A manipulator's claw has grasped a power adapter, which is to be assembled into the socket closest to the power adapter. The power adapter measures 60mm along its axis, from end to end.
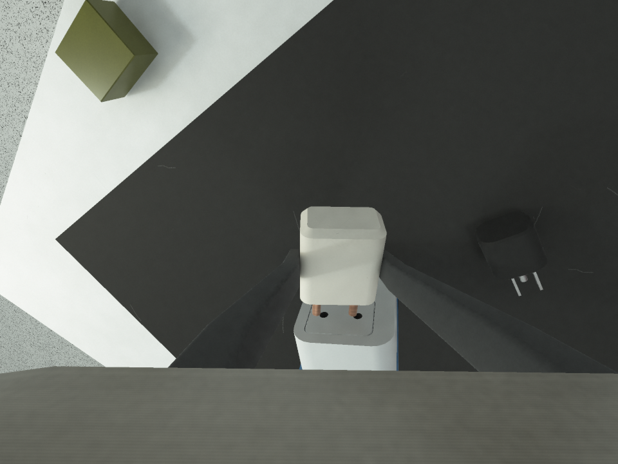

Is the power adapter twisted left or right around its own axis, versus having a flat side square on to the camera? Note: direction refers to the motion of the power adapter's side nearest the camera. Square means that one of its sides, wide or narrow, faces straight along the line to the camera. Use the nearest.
Right

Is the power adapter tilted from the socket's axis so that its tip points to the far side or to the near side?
Far side

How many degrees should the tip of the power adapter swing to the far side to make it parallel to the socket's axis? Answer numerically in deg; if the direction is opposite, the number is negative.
-8

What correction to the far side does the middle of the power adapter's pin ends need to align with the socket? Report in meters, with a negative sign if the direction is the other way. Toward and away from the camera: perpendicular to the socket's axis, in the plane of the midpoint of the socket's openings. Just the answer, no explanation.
0.0077

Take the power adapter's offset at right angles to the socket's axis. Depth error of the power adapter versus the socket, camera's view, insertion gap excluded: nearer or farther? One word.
nearer

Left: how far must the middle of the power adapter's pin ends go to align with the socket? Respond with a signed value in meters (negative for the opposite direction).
-0.0032

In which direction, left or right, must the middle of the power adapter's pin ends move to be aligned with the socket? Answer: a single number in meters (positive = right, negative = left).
0.0032

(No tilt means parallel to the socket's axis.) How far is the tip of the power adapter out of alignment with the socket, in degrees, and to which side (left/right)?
9 degrees, left

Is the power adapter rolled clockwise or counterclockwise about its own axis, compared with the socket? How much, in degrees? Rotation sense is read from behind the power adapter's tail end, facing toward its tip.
Counterclockwise, 12°

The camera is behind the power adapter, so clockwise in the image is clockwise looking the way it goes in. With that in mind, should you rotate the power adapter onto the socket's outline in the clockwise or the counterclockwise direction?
Rotate it in the clockwise direction.
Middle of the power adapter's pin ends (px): [334, 313]
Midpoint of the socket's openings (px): [340, 315]
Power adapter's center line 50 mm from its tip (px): [341, 236]
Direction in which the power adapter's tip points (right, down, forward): [-0.02, 0.82, 0.57]
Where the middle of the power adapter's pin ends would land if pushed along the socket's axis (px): [336, 325]
